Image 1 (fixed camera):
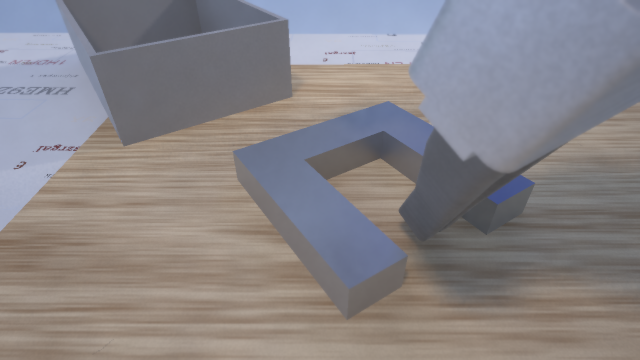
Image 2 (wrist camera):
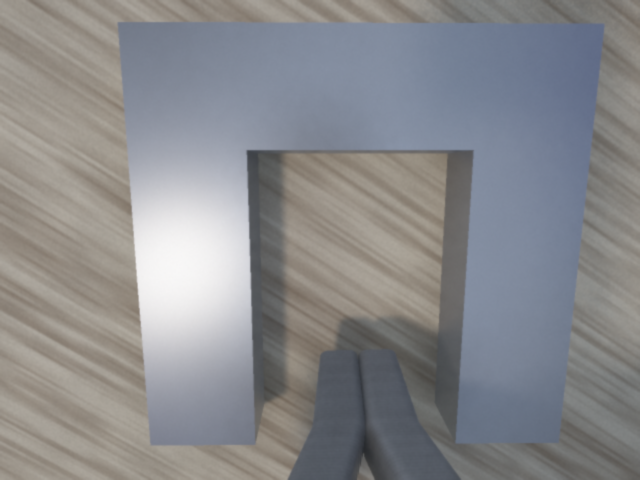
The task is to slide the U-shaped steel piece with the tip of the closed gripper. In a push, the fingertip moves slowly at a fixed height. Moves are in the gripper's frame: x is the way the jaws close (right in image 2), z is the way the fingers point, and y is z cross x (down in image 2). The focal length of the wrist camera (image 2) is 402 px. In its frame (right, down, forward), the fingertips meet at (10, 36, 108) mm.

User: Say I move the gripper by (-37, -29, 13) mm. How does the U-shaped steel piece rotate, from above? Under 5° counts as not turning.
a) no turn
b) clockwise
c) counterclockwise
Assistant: b

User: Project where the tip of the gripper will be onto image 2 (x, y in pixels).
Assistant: (212, 257)

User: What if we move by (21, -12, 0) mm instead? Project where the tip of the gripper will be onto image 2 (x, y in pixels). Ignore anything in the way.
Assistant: (442, 338)

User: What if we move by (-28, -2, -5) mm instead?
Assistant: (250, 385)
